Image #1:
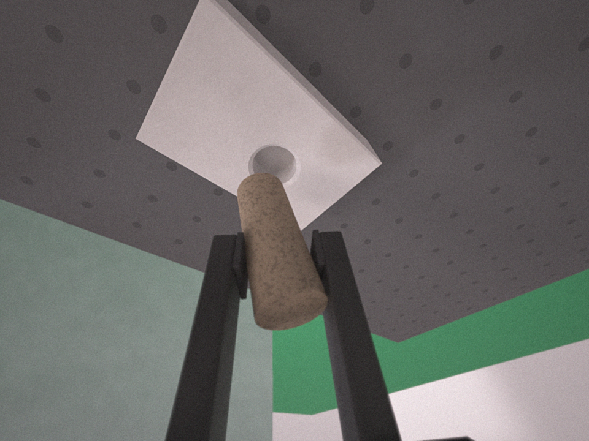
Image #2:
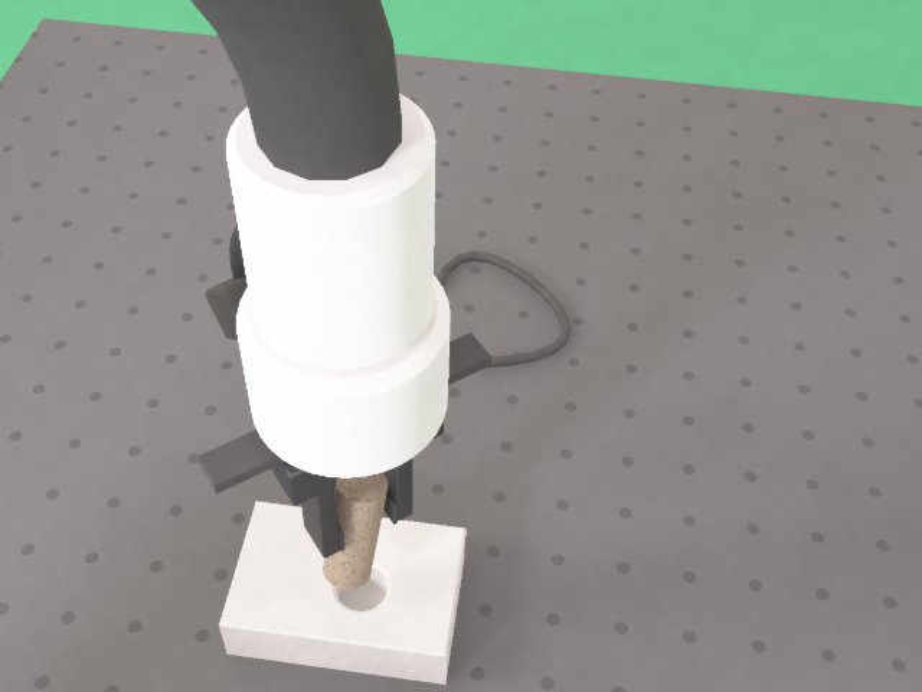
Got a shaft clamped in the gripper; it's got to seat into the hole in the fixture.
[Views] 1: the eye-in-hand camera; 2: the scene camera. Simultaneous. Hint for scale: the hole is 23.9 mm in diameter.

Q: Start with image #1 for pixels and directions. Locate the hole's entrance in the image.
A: (274, 168)

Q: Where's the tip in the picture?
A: (260, 193)

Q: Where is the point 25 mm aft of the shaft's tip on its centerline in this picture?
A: (270, 229)

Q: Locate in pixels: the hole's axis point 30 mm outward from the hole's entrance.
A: (275, 204)

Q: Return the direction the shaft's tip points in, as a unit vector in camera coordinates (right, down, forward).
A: [-0.25, -0.65, 0.72]

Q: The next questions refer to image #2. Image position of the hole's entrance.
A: (361, 585)

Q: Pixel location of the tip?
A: (347, 569)

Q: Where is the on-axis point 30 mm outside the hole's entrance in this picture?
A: (359, 552)

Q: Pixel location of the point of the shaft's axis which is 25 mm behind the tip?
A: (353, 535)

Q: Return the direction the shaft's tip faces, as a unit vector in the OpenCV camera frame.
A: [-0.17, 0.73, 0.66]

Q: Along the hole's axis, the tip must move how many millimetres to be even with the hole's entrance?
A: 21.4 mm

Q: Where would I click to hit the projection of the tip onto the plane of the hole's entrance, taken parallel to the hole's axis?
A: (349, 592)

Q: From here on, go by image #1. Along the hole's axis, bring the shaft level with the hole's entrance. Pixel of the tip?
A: (262, 168)

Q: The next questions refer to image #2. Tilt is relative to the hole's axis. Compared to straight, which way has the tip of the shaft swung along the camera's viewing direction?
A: Toward the camera

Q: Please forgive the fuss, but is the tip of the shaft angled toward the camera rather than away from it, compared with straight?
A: Yes

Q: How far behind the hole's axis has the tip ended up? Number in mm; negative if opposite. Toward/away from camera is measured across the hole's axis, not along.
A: -2.8

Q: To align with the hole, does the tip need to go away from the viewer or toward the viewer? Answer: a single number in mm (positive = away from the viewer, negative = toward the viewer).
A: 2.8

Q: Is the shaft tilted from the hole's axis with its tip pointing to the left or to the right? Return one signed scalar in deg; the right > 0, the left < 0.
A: -9

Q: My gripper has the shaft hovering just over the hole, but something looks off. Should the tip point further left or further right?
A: Further right.

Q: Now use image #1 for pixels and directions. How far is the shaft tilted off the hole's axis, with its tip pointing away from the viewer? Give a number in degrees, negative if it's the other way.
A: 2

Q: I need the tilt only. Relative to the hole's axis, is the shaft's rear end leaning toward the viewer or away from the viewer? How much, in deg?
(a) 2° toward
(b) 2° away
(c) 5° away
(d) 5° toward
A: a
